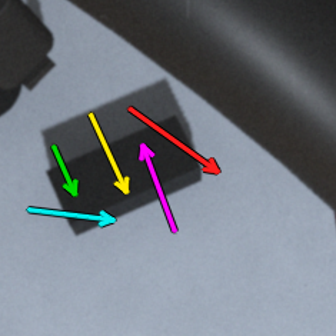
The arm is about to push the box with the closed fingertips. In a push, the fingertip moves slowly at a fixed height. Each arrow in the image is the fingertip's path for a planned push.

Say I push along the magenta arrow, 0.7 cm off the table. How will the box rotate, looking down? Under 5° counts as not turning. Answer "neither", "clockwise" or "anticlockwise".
anticlockwise
